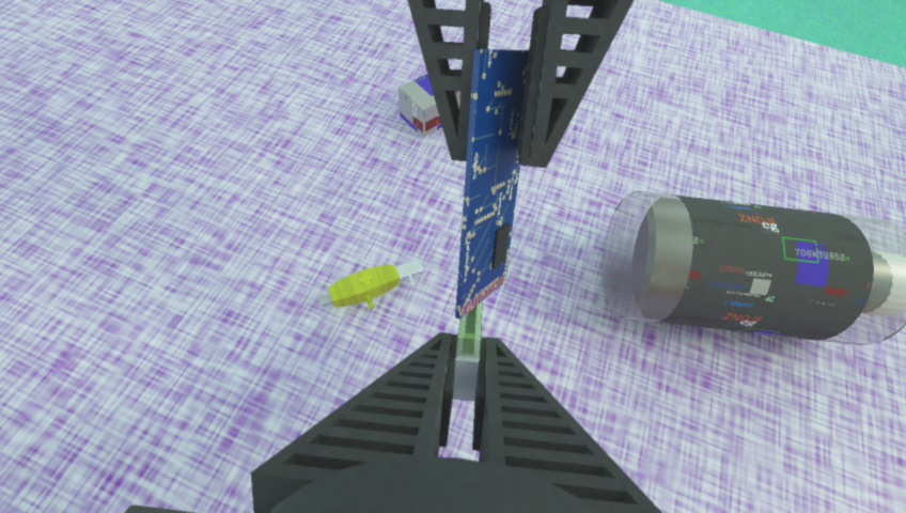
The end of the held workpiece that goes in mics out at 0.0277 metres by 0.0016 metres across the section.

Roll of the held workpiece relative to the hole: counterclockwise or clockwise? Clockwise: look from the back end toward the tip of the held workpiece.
clockwise

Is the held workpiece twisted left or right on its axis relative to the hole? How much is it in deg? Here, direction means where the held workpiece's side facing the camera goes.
left, 29°

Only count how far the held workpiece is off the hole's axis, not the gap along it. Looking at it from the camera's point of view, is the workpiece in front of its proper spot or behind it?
front

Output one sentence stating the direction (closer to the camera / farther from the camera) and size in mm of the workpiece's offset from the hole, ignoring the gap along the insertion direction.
The workpiece is 6.4 mm closer to the camera.

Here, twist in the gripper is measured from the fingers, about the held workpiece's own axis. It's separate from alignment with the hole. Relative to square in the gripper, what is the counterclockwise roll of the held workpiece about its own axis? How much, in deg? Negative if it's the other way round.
-29

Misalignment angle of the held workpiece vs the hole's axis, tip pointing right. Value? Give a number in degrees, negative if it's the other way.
0
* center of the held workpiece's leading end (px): [482, 298]
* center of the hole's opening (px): [472, 307]
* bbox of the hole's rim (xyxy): [465, 284, 477, 333]
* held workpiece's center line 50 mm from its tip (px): [499, 133]
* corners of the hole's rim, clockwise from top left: [470, 284], [477, 285], [474, 333], [465, 332]
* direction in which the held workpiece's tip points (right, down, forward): [-0.06, 0.89, 0.45]
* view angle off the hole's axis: 57°
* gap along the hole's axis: 7.5 mm
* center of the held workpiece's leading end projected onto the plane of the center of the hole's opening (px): [479, 319]
